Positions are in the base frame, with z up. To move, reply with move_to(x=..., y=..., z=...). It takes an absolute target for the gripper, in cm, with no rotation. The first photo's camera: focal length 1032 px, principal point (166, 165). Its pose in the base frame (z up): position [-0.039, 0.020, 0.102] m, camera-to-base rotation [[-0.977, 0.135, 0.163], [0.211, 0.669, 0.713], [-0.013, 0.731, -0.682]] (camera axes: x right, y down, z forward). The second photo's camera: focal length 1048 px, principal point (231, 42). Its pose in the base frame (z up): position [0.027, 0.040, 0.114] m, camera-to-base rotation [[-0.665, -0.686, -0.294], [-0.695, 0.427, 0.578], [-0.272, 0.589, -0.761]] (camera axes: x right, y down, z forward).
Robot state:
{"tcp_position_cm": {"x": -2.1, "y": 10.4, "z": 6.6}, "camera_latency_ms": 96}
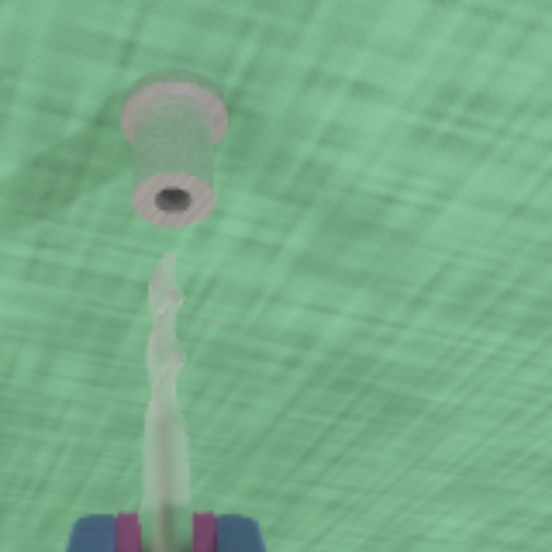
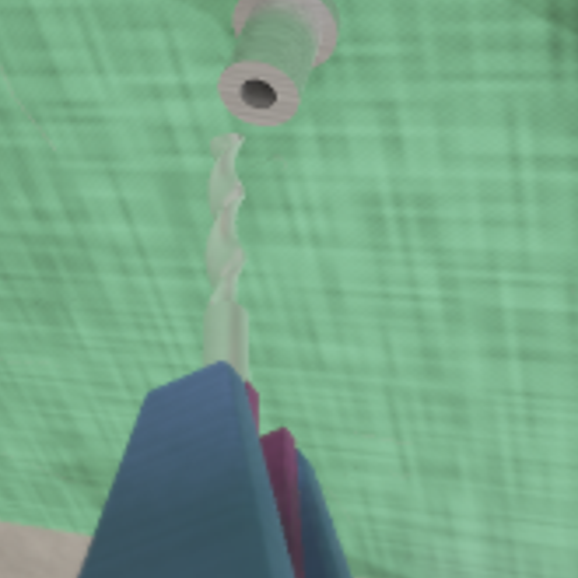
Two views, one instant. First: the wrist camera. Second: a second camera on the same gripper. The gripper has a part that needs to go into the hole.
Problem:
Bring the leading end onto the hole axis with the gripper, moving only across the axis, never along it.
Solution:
move_to(x=-2.2, y=10.3, z=6.6)
